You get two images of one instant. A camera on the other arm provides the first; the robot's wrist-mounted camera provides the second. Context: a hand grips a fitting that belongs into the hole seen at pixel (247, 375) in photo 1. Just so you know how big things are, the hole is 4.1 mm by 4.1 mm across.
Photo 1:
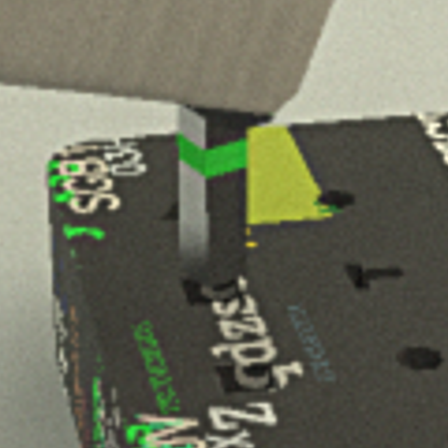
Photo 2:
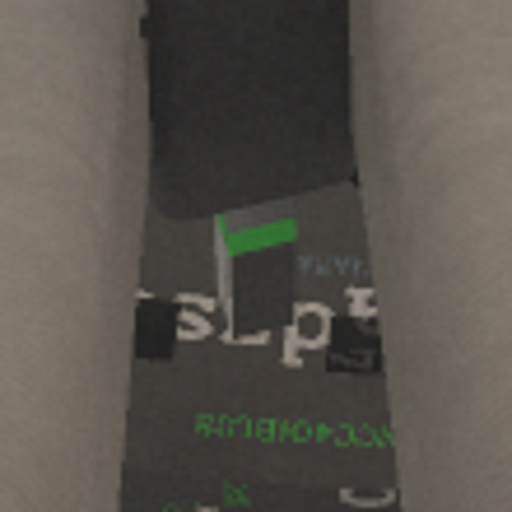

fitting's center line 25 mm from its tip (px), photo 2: [248, 35]

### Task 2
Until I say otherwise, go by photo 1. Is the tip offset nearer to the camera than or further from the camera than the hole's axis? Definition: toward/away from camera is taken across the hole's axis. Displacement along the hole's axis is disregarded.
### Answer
further

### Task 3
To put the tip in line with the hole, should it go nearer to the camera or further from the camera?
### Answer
nearer
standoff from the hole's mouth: 5 mm
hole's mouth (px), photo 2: [362, 344]
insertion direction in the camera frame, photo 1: [-0.03, 0.82, 0.57]

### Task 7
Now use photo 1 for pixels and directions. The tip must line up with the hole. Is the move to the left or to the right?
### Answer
right
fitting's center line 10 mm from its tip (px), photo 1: [213, 152]

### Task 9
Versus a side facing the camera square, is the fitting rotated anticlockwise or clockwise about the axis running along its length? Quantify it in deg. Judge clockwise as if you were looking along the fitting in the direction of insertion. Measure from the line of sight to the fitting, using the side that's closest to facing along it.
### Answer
Can't tell exactly from this view: probably between 15.0° anticlockwise and 50.0° anticlockwise. A closer look or another angle would help.
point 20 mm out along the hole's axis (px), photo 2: [373, 151]

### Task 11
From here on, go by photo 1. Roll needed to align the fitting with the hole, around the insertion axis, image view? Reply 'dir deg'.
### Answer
cw 21.8

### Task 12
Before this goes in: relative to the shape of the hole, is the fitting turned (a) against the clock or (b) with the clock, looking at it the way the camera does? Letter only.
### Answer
a
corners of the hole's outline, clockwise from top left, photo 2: [331, 314], [397, 318], [393, 374], [325, 370]
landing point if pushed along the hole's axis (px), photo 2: [256, 354]
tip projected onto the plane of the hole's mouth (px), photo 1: [214, 335]
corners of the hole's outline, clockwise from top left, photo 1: [215, 364], [268, 359], [280, 387], [225, 392]
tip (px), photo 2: [255, 308]
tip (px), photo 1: [214, 273]
